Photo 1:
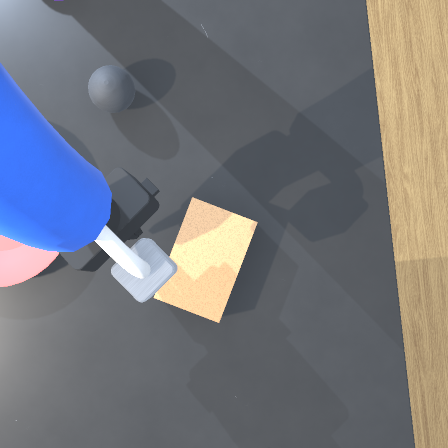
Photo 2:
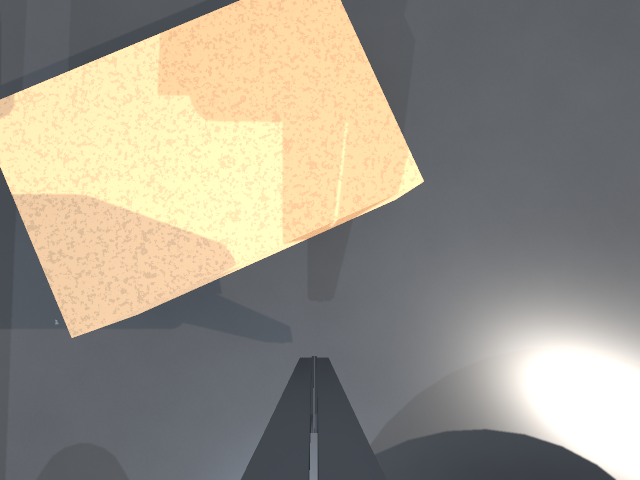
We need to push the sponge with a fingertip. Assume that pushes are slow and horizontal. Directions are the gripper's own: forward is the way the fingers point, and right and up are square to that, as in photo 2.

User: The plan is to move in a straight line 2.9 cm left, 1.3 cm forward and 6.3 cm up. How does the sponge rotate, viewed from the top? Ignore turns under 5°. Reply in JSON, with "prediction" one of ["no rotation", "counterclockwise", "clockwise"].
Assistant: {"prediction": "no rotation"}

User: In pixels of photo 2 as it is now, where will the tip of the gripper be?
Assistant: (231, 177)

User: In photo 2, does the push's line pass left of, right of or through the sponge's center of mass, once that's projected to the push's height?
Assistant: Through it

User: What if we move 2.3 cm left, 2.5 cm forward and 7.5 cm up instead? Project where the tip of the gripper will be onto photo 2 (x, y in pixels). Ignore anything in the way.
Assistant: (256, 149)

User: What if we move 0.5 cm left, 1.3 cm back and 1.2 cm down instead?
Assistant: (299, 422)
